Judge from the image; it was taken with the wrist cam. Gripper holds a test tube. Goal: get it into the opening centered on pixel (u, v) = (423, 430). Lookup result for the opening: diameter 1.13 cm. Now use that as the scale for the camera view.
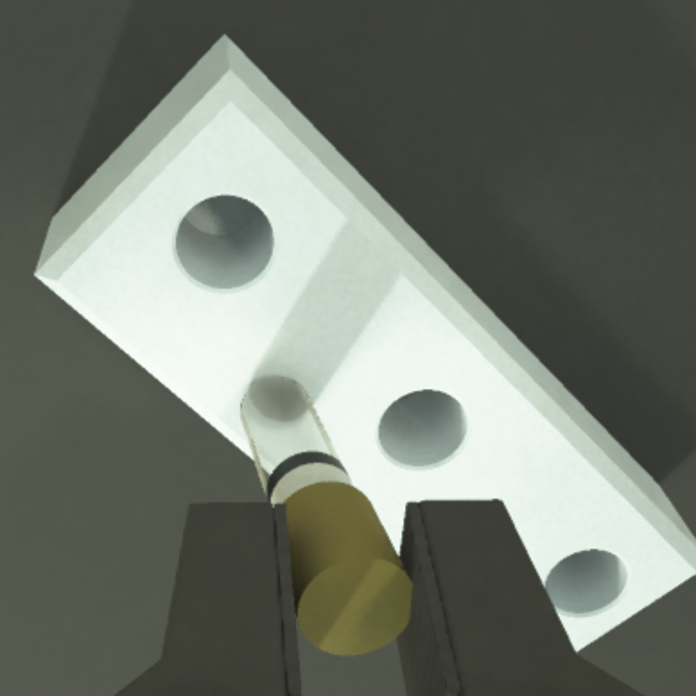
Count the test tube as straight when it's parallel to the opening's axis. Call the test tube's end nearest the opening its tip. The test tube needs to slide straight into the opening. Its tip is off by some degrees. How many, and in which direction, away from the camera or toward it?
1.8 degrees, away from the camera.
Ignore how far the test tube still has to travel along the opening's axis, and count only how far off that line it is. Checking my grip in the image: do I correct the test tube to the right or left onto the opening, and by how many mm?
Right, 17.2 mm
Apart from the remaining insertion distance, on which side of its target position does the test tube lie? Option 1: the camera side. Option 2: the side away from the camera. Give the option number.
1
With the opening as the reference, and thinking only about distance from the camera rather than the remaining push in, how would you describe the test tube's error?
Closer to the camera than the target
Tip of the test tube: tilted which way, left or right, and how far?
6.9° to the left
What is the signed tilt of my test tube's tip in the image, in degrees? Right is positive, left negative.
-6.9°
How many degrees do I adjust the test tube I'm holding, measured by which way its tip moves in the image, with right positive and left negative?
6.9°
